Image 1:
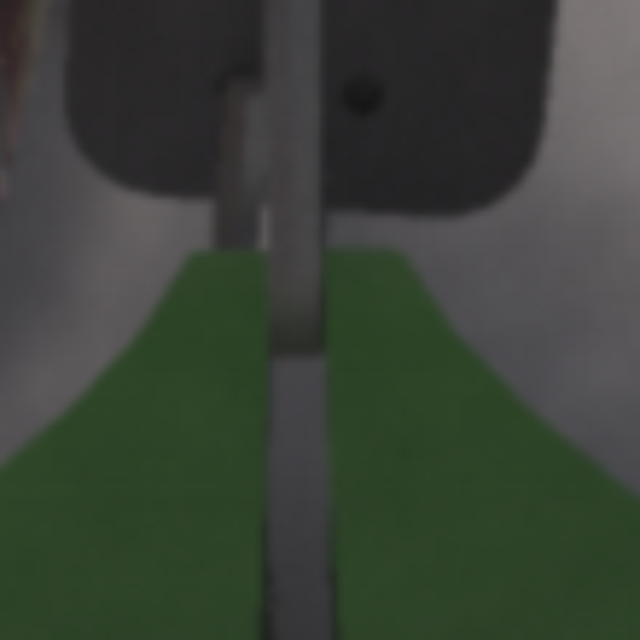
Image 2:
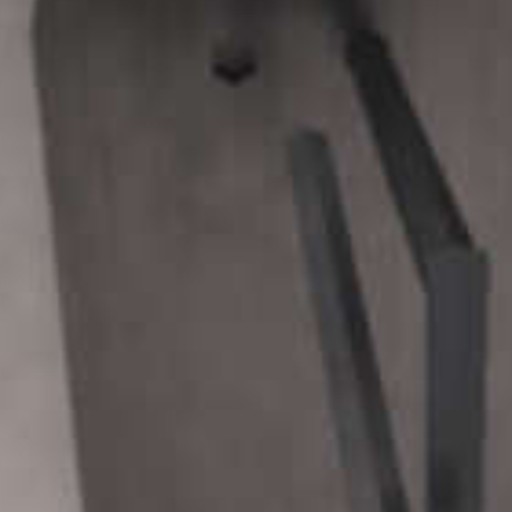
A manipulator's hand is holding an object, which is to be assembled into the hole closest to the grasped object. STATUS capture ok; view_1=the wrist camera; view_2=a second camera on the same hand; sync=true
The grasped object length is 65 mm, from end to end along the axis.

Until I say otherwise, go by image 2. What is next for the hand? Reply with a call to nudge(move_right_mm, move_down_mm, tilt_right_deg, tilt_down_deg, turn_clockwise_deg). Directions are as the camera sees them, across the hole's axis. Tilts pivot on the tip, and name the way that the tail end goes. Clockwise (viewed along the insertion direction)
nudge(-4.8, -1.5, -3, -14, 5)
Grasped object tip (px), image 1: [311, 170]
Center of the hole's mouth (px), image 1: [362, 95]
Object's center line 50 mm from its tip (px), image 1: [299, 280]
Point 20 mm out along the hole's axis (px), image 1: [369, 184]
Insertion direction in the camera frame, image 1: [0.02, -0.28, 0.96]
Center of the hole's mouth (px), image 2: [233, 60]
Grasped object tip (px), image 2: [307, 147]
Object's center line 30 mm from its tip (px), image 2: [358, 403]
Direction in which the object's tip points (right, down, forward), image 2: [-0.09, -0.71, 0.70]
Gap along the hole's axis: 22.1 mm
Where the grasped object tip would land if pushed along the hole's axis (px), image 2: [294, 79]
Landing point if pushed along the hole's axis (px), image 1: [309, 73]

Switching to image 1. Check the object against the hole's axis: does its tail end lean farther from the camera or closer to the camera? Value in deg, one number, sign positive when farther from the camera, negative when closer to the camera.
-15

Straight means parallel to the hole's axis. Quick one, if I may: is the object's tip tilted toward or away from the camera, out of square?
Away
